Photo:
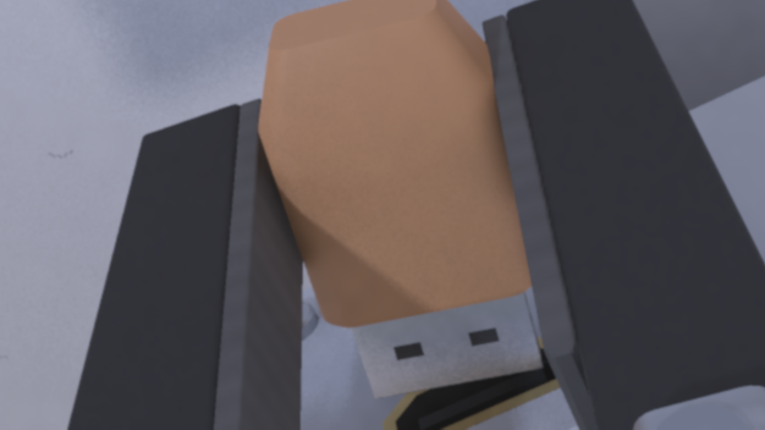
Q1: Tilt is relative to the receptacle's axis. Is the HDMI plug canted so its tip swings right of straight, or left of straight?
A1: Left
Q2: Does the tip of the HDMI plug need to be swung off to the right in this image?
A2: Yes.
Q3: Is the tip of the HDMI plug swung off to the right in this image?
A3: No.
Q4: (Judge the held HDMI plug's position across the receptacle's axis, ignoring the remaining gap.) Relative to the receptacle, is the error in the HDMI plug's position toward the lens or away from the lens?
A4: Away from the lens
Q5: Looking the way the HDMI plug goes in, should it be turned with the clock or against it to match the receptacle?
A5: Against it
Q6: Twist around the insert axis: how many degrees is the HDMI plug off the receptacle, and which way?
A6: 8°, clockwise
